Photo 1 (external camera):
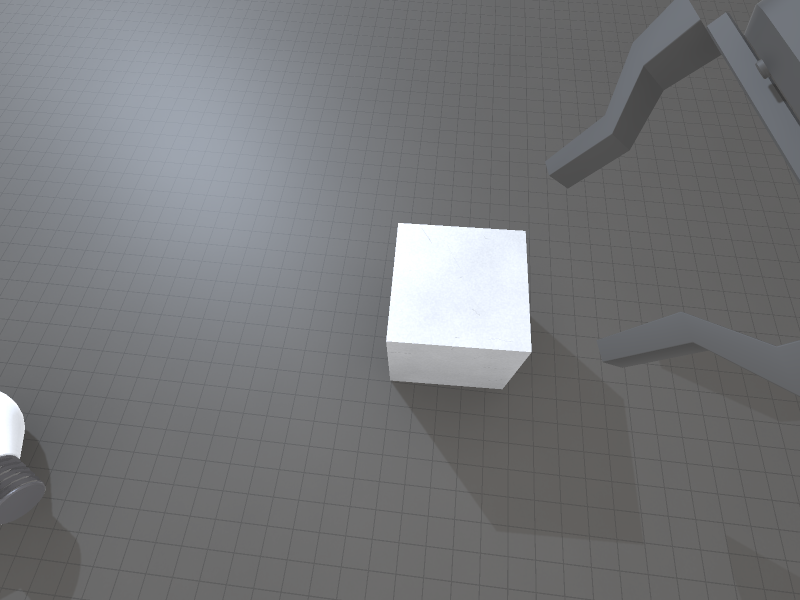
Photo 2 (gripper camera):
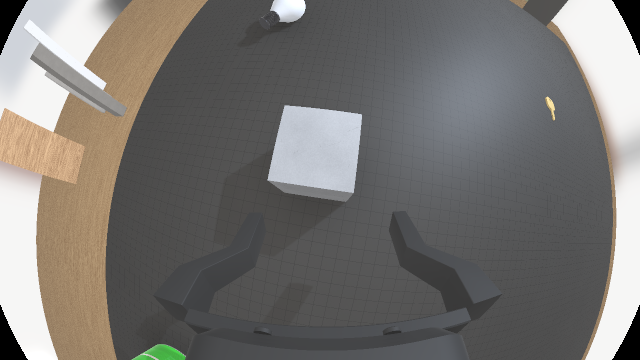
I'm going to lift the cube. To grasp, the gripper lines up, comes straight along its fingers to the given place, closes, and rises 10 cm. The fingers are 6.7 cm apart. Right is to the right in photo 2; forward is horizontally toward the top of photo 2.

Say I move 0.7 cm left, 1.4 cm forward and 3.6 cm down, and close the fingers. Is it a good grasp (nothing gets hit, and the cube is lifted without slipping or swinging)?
No.

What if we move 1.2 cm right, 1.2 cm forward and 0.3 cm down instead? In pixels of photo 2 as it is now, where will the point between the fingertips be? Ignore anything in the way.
[349, 201]

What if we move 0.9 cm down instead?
[327, 223]
